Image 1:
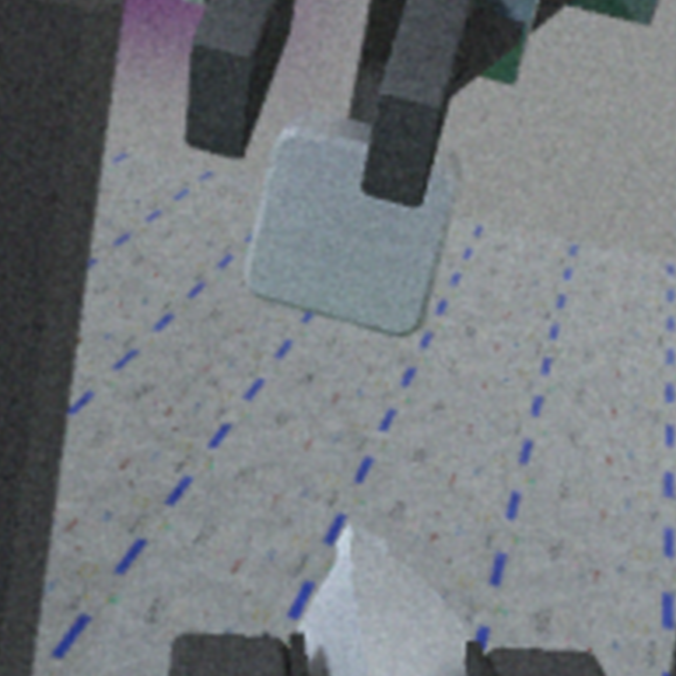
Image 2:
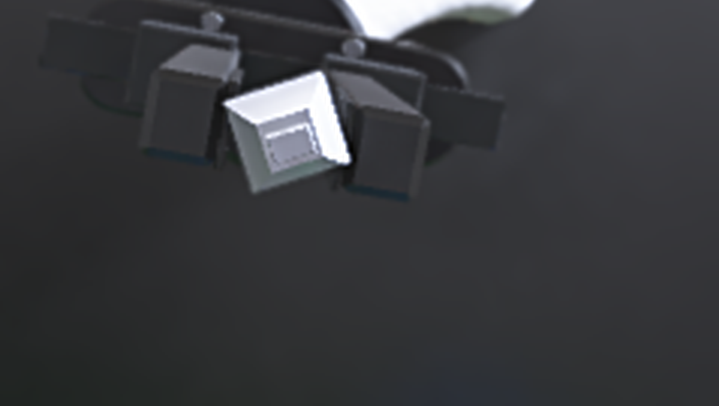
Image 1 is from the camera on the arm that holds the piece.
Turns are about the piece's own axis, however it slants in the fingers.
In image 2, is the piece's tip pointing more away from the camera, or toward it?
toward
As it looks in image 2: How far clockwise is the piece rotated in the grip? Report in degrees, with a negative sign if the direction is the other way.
-28.1
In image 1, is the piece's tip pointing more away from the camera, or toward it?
away
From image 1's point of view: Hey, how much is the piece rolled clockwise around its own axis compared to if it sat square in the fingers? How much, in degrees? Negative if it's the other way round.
+28.1
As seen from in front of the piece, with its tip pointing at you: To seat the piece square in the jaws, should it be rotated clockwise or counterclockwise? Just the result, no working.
clockwise
